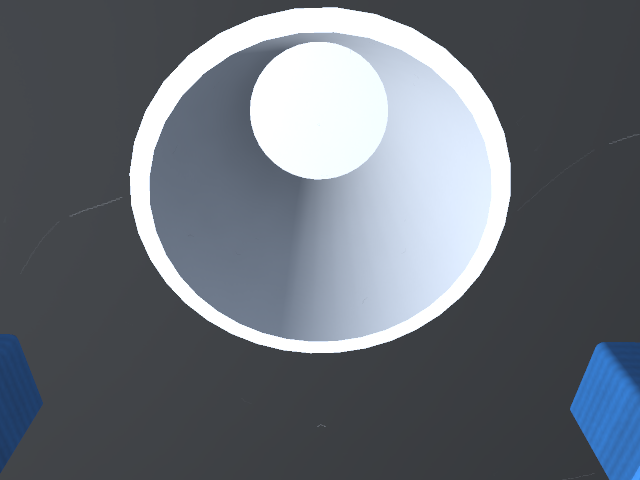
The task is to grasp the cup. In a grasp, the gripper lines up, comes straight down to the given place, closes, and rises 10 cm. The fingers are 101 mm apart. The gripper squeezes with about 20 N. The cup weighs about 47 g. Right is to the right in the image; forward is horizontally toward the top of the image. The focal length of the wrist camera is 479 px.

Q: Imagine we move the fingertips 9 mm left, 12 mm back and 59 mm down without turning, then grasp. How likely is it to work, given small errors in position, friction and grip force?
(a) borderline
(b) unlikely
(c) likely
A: b

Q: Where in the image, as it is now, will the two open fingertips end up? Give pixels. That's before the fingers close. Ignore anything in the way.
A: (115, 255) and (450, 260)

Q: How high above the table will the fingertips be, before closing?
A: 29 mm
